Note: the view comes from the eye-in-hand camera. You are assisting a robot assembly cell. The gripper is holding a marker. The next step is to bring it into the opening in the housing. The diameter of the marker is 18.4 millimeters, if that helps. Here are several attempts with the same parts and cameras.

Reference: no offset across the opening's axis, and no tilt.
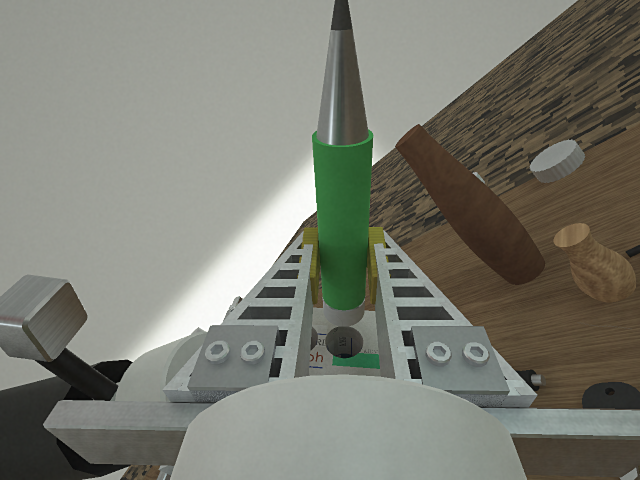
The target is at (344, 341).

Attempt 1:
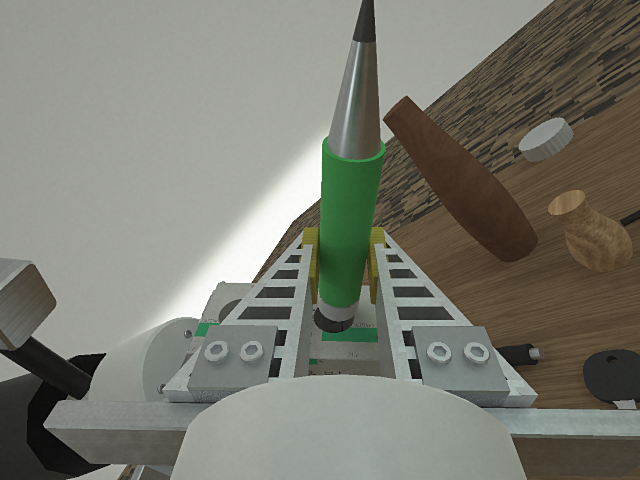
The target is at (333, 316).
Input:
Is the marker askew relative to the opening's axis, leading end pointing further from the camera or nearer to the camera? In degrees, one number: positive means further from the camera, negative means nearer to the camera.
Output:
7

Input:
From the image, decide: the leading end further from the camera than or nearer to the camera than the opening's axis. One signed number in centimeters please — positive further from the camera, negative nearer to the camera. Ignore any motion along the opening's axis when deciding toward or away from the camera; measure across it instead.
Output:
0.32

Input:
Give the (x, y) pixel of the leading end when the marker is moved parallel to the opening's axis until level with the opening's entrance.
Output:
(338, 310)

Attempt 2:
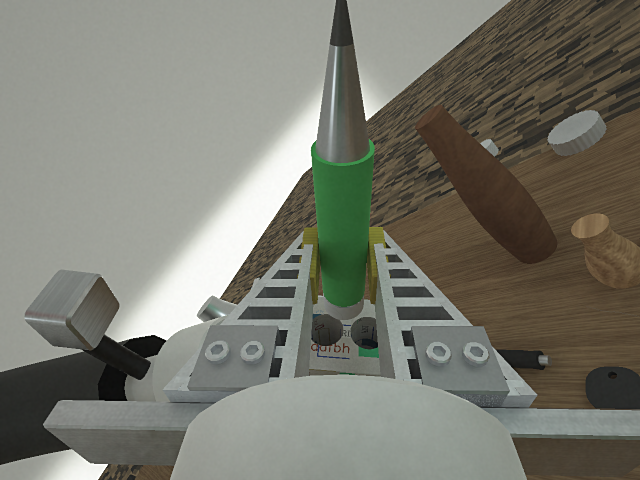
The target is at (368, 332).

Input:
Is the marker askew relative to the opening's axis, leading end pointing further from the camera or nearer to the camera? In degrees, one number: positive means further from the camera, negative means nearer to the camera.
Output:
0

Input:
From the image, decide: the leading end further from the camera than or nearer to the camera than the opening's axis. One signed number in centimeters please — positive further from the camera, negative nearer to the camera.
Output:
-0.17

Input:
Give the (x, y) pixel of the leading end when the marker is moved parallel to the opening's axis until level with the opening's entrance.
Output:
(344, 333)

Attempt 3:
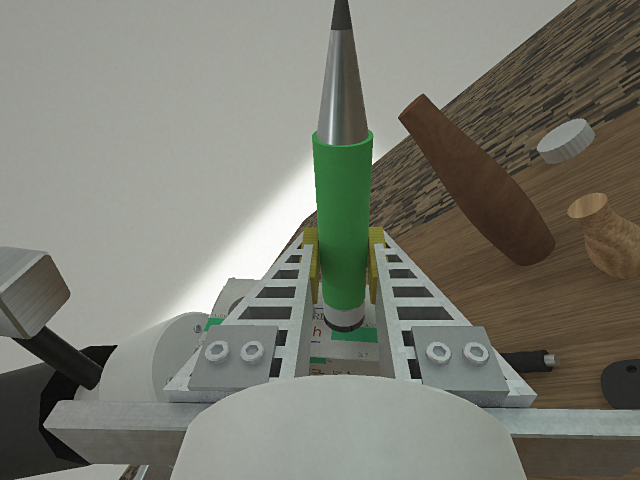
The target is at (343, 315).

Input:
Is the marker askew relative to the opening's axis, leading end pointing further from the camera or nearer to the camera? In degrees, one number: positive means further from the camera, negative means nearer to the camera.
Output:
0

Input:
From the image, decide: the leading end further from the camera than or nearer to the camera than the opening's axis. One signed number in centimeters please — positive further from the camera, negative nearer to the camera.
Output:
0.00

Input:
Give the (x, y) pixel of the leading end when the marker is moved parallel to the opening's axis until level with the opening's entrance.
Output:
(343, 315)

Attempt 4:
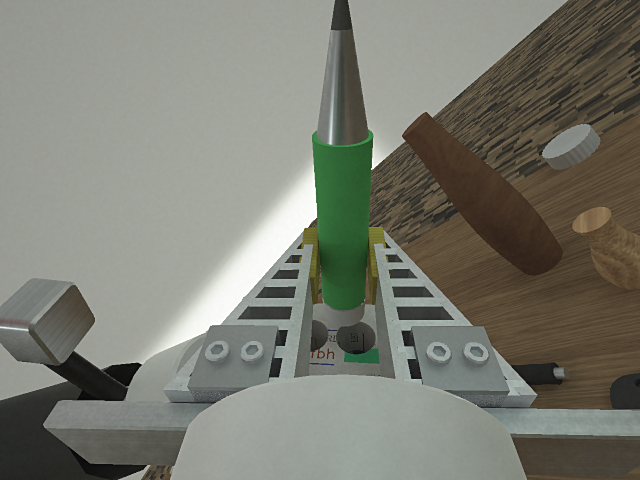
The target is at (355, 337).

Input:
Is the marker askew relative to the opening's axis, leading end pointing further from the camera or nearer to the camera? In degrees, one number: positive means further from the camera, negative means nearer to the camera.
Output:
0

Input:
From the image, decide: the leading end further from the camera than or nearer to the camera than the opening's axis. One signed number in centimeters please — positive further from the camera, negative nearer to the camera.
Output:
0.23

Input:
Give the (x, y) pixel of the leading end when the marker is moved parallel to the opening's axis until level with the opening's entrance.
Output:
(345, 333)

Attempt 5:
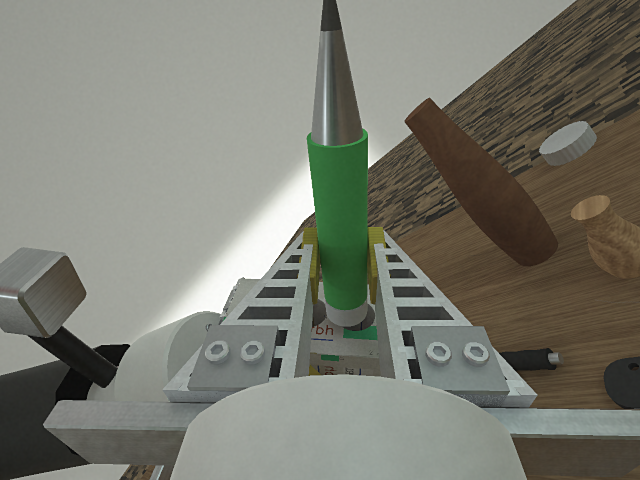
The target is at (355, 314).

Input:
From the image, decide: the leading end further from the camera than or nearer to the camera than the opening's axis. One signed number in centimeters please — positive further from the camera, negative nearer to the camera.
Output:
-0.36

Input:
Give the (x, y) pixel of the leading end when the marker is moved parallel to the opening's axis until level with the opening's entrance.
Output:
(346, 320)

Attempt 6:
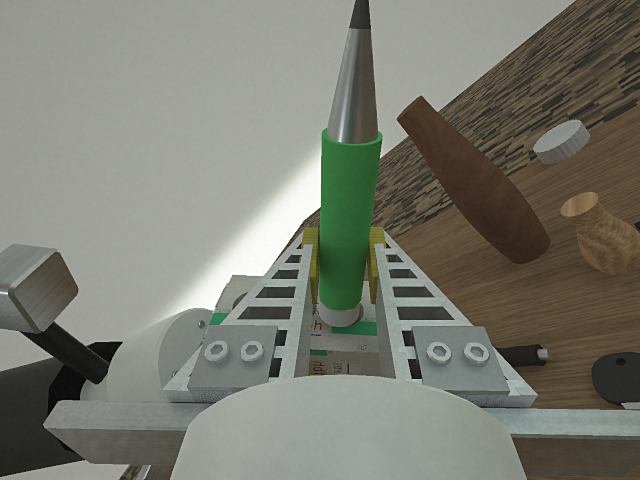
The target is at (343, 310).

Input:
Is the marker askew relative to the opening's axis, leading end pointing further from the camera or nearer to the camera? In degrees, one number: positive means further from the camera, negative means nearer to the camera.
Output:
-1

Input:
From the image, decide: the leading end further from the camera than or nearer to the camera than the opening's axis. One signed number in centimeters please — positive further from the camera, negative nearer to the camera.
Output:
-0.58

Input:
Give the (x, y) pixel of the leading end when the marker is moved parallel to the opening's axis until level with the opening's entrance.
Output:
(339, 319)

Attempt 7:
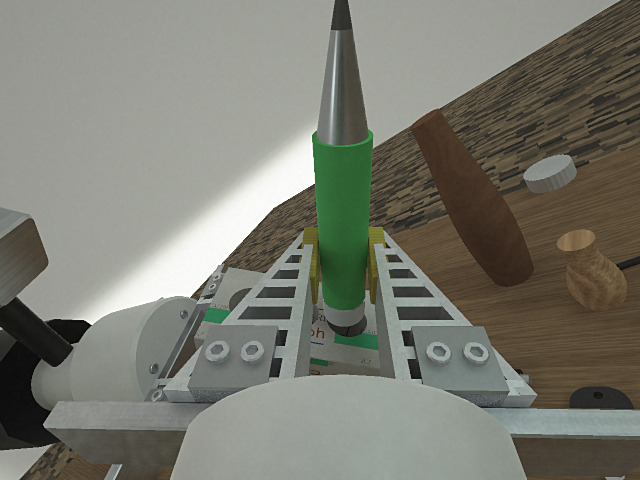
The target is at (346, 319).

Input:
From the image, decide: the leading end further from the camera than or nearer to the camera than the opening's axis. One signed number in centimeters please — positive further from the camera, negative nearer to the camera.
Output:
0.03

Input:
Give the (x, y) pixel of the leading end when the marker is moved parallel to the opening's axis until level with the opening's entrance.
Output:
(342, 317)
